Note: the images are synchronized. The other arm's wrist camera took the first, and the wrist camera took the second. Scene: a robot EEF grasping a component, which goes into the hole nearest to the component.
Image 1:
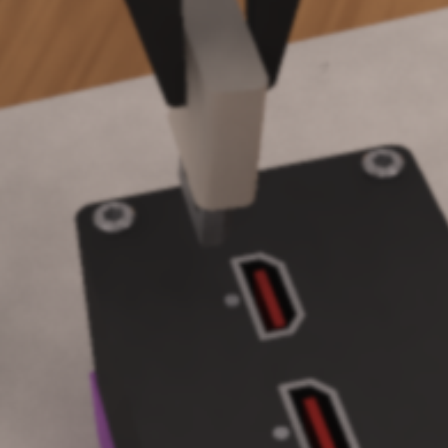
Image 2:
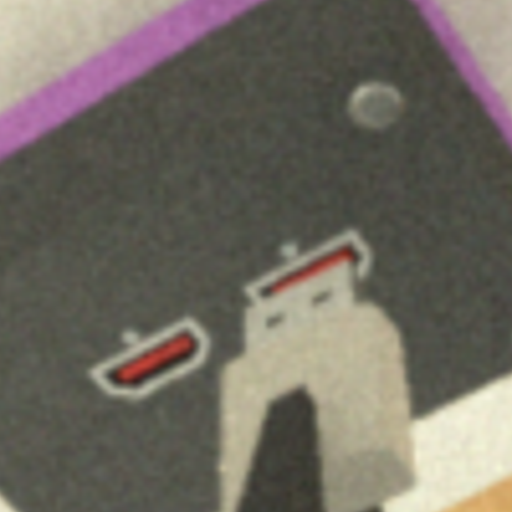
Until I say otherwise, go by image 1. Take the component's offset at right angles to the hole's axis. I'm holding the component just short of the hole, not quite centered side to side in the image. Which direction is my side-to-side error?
Leftward.
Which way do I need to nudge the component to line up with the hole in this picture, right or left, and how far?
Right, 8.4 mm
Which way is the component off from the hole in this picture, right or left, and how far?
Left, 8.4 mm
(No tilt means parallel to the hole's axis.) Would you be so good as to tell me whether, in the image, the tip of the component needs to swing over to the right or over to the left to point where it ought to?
It needs to swing 6.0° over to the right.
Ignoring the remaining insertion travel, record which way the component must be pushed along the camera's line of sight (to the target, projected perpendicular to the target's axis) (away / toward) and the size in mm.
Toward, 1.7 mm
